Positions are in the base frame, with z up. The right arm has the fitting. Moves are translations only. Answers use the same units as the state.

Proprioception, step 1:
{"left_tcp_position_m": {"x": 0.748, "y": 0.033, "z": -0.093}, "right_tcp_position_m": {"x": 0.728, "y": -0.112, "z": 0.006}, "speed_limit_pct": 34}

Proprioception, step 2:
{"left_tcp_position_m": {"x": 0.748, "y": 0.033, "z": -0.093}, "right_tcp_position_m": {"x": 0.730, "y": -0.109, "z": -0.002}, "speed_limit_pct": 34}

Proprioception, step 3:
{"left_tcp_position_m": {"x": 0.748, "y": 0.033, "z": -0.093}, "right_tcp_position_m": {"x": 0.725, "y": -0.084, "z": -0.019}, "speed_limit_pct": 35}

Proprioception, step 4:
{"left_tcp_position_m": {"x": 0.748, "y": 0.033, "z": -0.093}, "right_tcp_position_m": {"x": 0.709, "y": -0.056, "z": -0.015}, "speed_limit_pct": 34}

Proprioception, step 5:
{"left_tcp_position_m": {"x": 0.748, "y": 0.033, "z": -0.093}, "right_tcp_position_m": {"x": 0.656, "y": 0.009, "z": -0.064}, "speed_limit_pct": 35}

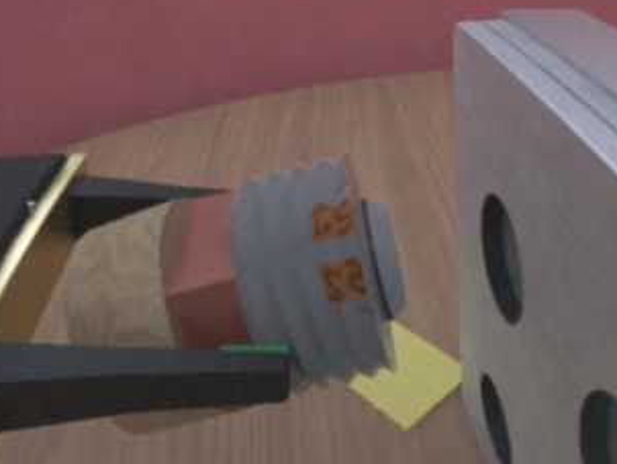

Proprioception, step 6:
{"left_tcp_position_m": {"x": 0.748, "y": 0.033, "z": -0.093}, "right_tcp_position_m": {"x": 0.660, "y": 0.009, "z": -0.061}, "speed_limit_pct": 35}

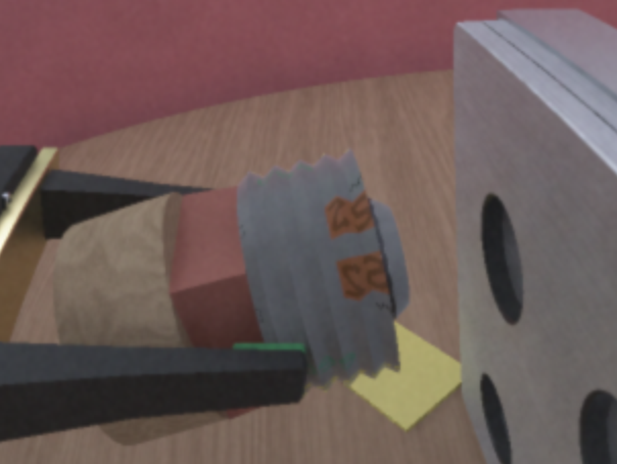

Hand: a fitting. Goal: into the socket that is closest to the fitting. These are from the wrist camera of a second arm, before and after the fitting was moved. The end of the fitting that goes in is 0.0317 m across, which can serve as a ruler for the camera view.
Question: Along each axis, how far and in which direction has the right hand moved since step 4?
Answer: {"x": -0.049, "y": 0.065, "z": -0.046}
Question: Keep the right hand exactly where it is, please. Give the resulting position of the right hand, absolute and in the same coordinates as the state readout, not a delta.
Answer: {"x": 0.660, "y": 0.009, "z": -0.061}
